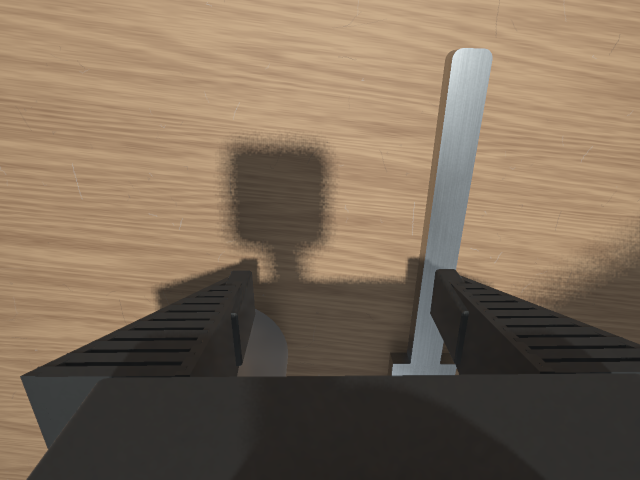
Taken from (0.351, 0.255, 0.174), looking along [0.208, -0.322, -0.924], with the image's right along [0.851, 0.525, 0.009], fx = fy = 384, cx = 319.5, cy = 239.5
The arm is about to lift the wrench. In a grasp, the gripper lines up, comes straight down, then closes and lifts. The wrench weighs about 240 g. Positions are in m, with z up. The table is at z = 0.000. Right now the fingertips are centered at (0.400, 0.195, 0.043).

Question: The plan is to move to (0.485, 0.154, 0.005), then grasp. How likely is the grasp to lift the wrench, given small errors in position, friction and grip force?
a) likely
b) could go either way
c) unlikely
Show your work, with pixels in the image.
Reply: Open fingertips: (362, 382) and (486, 381)
Their height above the table: 0.005 m
Way in: clear.
The fingers overlap it by 0.004 m from their tips.
Width at the pads: 0.034 m
Once gripped, the pads press on it head-on.
Weight: about 240 g
Center of mass: (434, 278), 0.065 m horizontally from the middle of where it's gripped
The pads can hold that.
Answer: a

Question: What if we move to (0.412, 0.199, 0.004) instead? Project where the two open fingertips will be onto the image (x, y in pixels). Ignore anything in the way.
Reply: (290, 257) and (433, 256)

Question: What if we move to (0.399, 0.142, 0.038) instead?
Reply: (197, 373) and (353, 371)
